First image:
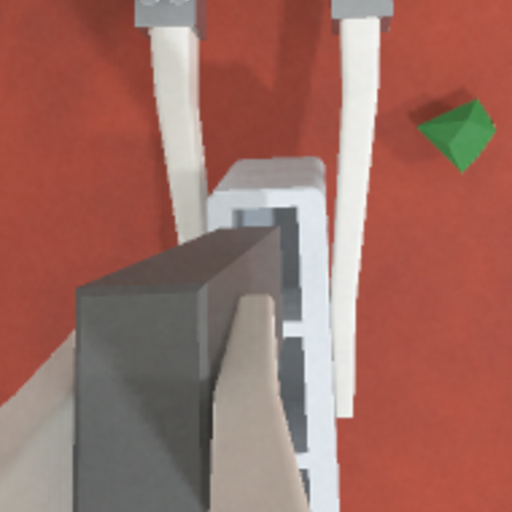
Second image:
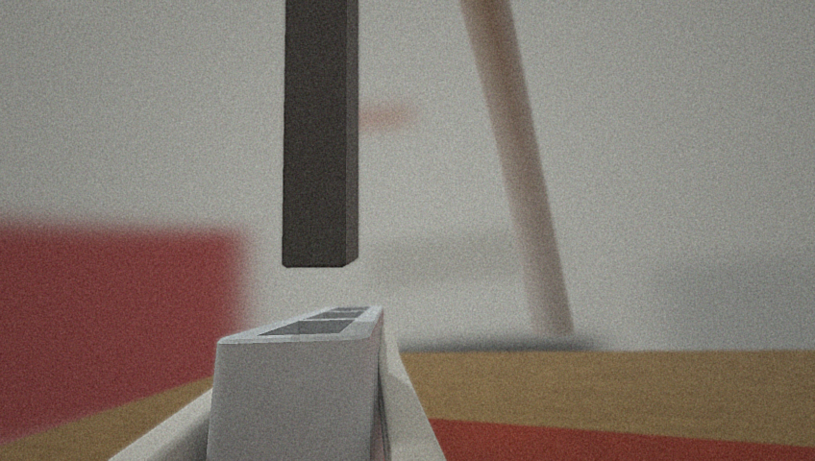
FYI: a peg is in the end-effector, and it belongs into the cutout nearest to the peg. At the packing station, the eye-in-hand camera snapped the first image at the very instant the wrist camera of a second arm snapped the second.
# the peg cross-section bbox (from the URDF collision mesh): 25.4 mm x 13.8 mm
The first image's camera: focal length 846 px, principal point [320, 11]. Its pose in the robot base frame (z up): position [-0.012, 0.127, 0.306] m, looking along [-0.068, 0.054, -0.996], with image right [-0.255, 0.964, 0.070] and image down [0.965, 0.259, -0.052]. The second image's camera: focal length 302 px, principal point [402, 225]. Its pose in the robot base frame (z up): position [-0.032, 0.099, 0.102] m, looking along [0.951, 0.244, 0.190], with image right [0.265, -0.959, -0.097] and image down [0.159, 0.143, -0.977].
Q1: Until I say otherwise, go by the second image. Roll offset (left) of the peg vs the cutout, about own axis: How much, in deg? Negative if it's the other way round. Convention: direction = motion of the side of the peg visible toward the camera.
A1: 0
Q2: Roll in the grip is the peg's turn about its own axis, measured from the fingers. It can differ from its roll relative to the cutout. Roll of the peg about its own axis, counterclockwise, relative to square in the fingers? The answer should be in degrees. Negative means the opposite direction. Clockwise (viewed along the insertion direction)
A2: 0
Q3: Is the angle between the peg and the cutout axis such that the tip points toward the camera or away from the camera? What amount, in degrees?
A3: Away, 9 deg
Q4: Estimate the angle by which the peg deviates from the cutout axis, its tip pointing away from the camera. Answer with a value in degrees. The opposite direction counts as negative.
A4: 9
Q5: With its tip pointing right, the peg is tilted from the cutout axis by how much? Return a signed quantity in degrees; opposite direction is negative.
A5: 1
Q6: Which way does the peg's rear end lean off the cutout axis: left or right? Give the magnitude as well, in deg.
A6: Left, 1 deg
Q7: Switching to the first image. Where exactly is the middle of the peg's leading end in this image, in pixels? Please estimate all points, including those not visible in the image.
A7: [251, 283]
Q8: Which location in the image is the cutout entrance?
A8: [266, 265]
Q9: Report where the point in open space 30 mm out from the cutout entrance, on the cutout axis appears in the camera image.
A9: [257, 302]
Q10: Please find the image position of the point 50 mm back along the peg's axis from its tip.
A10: [221, 319]
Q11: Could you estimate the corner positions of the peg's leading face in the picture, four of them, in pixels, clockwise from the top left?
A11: [224, 231], [276, 228], [280, 337], [226, 339]
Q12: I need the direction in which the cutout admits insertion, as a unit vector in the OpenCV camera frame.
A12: [0.00, 0.04, 1.00]
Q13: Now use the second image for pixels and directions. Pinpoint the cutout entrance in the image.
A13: [315, 325]
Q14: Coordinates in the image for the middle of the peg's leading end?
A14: [326, 263]
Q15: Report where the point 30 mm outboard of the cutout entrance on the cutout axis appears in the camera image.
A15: [319, 208]
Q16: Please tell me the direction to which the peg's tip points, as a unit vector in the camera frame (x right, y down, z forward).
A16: [0.01, 1.00, -0.05]
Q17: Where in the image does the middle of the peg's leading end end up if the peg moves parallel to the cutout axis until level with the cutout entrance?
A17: [324, 325]
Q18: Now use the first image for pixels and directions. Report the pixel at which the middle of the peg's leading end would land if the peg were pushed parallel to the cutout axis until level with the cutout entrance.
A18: [257, 265]
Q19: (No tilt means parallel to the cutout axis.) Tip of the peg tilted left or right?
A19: Right
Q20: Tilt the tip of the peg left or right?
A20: Left
